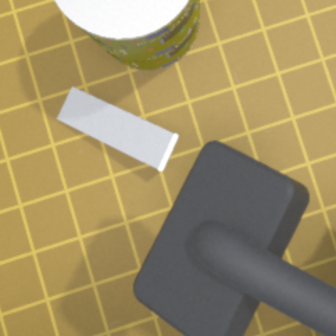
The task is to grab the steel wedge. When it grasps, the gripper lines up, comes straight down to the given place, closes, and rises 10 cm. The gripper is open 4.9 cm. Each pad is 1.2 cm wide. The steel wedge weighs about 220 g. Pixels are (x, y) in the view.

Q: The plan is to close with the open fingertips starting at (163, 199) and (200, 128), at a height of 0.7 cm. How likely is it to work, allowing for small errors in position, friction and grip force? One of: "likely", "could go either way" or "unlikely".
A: could go either way
